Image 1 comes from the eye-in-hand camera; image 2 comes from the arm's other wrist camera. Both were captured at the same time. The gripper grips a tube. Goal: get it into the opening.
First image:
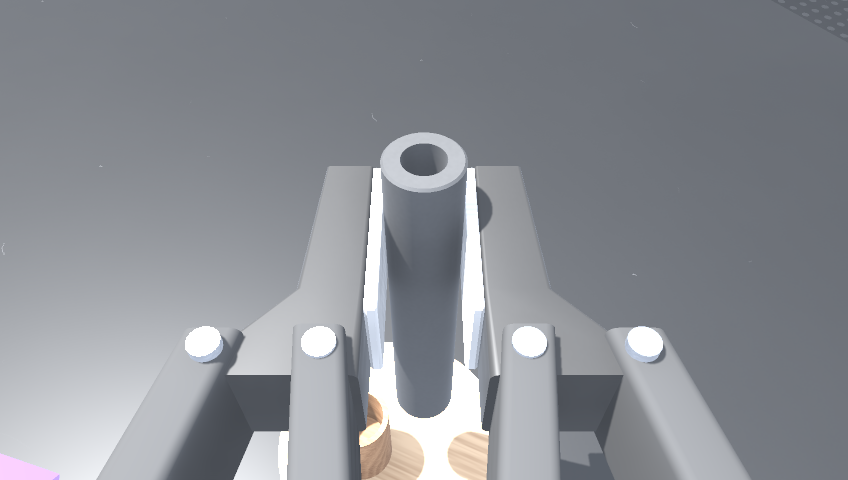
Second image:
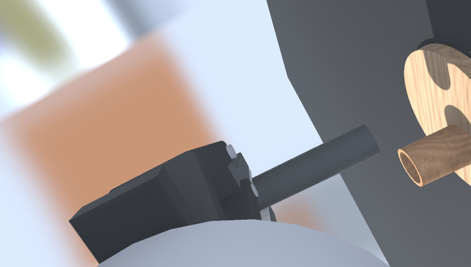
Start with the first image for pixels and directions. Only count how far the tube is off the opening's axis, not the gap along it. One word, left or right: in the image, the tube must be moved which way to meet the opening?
left

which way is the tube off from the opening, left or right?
right
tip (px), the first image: [424, 392]
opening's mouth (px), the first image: [356, 416]
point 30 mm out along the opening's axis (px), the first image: [344, 355]
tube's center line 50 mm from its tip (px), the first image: [424, 265]
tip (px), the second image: [370, 139]
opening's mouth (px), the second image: [409, 167]
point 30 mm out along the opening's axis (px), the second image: [339, 200]
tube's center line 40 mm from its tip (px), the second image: [279, 183]
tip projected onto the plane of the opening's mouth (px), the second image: [391, 129]
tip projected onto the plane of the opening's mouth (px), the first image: [424, 408]

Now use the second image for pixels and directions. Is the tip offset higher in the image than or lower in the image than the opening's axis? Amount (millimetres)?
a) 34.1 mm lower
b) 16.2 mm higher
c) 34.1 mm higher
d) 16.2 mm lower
b

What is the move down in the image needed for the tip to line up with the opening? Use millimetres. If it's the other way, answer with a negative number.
16.2
